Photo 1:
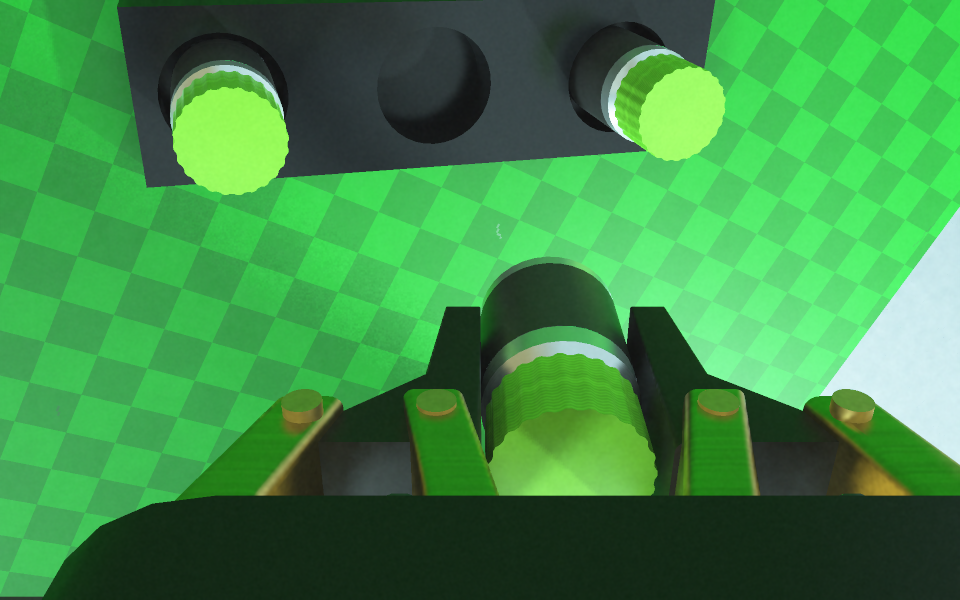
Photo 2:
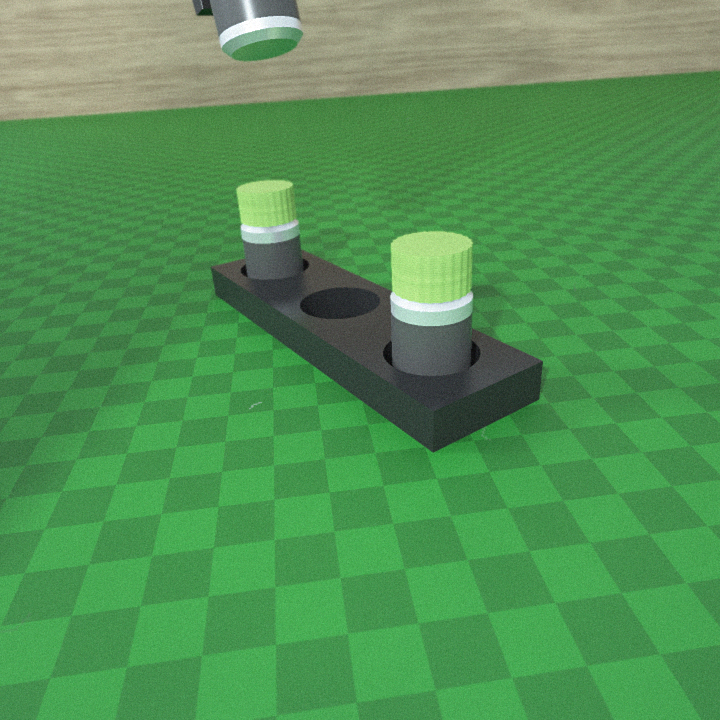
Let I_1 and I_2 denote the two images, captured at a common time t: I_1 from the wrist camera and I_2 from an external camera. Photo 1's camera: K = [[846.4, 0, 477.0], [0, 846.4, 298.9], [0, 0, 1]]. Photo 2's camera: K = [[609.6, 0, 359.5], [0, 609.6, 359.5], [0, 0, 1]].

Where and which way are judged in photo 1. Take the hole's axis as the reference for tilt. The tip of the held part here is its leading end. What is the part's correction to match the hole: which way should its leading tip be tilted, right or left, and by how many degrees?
Left, 17 degrees

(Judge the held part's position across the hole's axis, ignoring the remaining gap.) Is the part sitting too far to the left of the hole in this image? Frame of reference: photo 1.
Yes

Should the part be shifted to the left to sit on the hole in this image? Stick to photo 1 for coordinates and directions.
No

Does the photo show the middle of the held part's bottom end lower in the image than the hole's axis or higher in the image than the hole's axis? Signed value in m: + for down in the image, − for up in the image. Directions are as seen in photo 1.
0.0167

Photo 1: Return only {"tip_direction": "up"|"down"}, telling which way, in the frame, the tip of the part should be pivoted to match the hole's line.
{"tip_direction": "up"}

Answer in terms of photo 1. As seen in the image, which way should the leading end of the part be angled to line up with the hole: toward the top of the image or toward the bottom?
top
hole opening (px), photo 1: (435, 87)
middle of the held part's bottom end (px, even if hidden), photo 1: (546, 311)
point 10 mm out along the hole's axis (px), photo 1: (446, 99)
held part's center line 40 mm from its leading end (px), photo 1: (570, 470)
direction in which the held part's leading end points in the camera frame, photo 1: [0.00, -0.47, 0.88]
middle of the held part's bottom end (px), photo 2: (264, 50)
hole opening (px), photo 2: (340, 302)
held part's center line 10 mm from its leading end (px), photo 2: (255, 8)
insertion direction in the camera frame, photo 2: [0.05, 0.88, 0.47]
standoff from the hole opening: 0.0754 m
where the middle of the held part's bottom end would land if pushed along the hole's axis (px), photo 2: (294, 315)
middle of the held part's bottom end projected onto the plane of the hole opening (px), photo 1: (431, 157)

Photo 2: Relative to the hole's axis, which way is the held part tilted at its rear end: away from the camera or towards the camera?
away

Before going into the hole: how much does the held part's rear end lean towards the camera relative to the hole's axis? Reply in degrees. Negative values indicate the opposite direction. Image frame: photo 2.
-15
